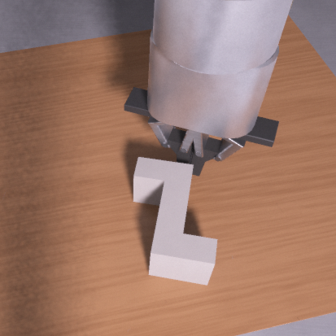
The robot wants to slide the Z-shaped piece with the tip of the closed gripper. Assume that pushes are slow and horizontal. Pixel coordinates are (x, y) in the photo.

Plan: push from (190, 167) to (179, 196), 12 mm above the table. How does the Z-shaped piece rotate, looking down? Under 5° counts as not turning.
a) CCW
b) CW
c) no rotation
c

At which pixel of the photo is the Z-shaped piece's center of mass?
(171, 218)

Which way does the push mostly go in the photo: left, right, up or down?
down
